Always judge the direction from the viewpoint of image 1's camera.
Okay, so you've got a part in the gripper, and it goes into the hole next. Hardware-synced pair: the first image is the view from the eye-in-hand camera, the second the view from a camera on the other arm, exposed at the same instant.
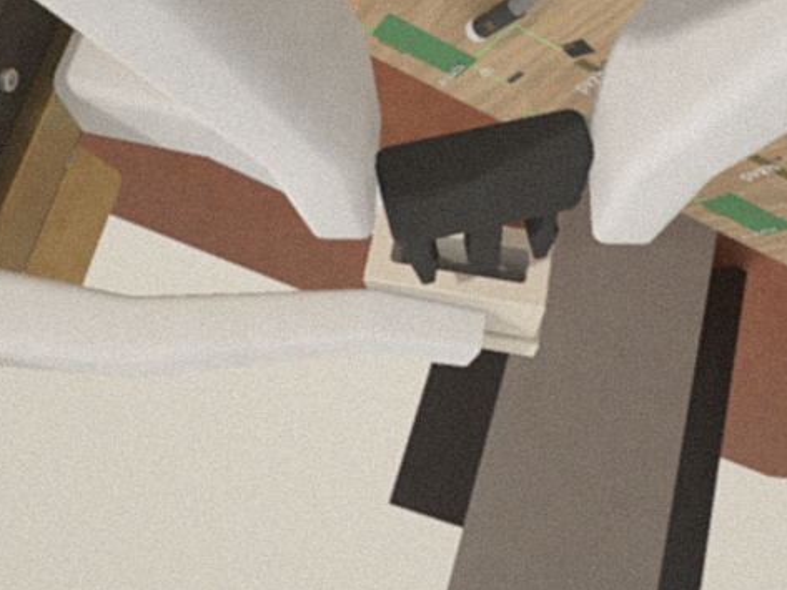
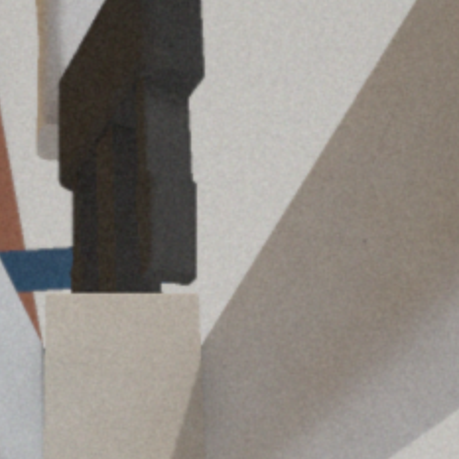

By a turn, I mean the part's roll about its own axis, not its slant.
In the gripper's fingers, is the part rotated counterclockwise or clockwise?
counterclockwise
